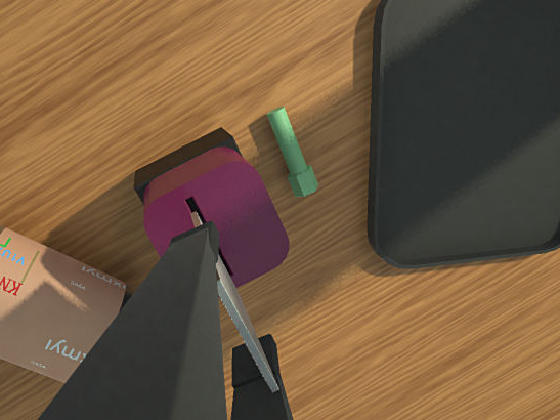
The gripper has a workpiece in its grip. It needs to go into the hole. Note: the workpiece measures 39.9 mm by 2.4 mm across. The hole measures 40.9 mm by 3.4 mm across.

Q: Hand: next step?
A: It's lined up and straight, so slide it straight in.
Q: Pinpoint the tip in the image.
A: (215, 254)
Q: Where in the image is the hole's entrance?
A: (209, 238)
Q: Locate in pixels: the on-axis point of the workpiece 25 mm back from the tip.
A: (224, 277)
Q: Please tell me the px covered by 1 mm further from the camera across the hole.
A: 2.1
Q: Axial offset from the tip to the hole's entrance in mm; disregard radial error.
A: 20.9 mm
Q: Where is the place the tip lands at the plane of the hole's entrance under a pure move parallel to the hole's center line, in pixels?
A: (209, 239)
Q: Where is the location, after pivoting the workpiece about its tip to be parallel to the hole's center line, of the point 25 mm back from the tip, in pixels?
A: (224, 277)
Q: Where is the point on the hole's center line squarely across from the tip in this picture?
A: (215, 254)
